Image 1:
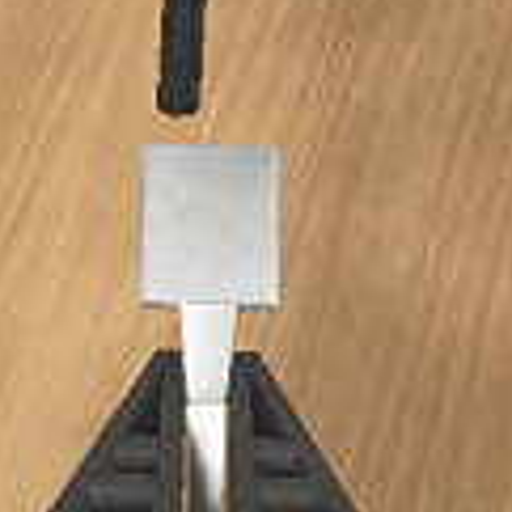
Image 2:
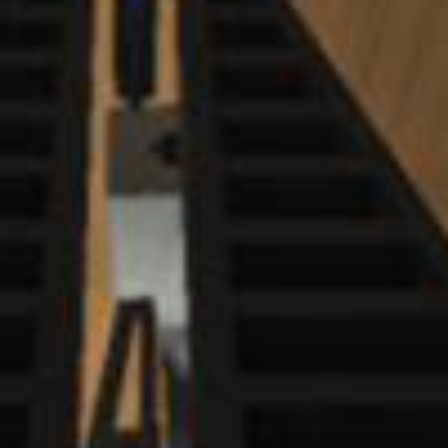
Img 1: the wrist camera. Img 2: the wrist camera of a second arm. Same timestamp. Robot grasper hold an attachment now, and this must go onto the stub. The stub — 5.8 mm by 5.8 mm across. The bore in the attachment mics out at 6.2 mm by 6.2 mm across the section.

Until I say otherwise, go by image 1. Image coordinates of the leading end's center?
(210, 156)

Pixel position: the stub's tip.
(177, 115)

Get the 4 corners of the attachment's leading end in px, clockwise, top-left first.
(140, 142), (281, 145), (274, 169), (146, 167)

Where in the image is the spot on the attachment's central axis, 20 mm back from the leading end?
(207, 311)

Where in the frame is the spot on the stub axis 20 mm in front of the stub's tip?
(169, 267)

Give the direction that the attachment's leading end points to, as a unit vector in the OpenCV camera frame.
[0.02, -1.00, 0.05]

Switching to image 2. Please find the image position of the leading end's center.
(170, 148)

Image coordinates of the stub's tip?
(135, 99)

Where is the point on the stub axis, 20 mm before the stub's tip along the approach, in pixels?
(135, 203)

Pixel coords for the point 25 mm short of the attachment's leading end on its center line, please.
(174, 272)

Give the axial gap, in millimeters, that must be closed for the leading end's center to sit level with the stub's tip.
6 mm

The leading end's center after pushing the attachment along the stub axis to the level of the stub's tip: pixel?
(170, 116)

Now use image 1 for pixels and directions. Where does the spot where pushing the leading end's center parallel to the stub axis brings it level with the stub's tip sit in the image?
(213, 112)

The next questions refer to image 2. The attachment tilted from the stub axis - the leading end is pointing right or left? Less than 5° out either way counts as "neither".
neither

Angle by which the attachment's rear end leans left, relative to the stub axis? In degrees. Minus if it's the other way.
-2

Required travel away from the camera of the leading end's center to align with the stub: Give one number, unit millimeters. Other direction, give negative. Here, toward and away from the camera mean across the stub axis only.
3

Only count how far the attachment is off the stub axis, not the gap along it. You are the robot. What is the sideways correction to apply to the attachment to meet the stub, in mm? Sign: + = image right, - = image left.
-5 mm

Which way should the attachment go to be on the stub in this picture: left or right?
left

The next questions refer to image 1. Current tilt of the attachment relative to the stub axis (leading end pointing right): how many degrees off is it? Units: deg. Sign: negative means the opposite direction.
-2

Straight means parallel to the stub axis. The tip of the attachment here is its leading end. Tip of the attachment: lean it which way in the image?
Right

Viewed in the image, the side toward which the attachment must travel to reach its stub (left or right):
Left

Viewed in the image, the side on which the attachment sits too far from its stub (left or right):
Right
